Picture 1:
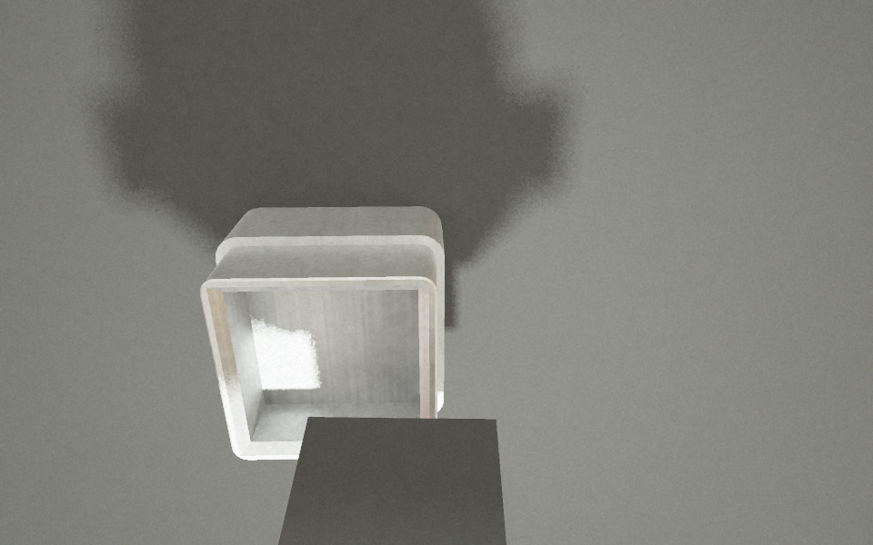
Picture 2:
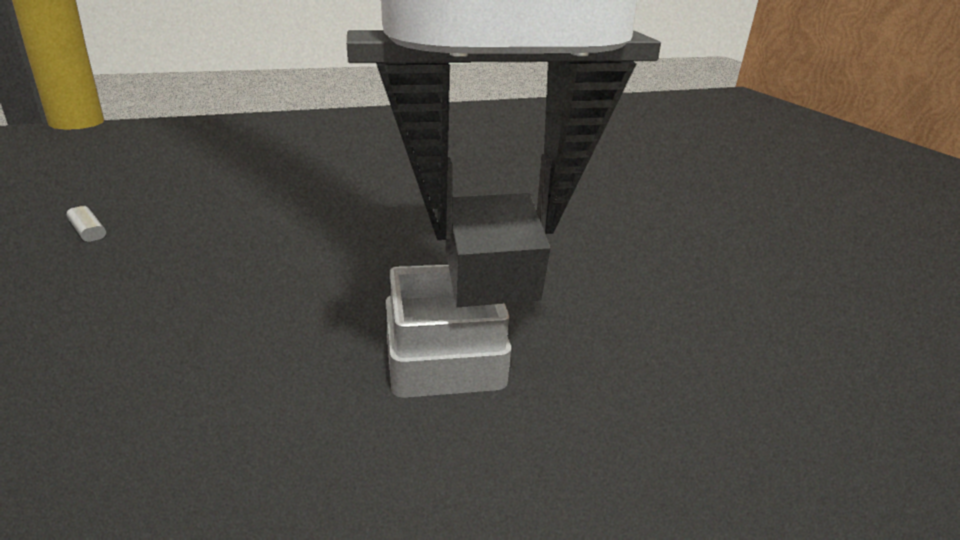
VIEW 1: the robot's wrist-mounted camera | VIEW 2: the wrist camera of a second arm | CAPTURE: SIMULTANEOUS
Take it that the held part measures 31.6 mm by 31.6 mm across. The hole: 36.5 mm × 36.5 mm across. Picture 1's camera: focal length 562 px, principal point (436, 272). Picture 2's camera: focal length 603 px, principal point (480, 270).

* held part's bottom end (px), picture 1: (405, 469)
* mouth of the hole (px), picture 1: (327, 376)
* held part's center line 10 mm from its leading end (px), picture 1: (401, 521)
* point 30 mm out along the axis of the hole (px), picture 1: (297, 497)
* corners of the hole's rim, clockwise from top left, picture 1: (219, 297), (418, 294), (420, 445), (248, 448)
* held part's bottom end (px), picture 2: (491, 274)
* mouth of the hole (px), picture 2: (446, 291)
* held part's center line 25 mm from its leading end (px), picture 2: (496, 223)
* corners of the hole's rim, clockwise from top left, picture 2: (398, 270), (482, 266), (499, 314), (404, 319)
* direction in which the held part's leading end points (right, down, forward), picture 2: [-0.05, 0.73, 0.68]
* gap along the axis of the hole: 13.7 mm
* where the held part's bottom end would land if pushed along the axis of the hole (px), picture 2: (489, 304)
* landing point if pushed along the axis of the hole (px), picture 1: (406, 419)

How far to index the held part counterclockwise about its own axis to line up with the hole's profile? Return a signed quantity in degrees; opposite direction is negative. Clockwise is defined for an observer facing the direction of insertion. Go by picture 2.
0.0

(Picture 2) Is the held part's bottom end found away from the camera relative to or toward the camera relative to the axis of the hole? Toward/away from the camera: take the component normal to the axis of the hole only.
toward

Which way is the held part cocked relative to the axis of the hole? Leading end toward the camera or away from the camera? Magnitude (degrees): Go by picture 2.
away, 13.1°

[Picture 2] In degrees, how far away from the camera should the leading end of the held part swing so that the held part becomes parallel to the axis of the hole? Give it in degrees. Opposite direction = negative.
-13.1
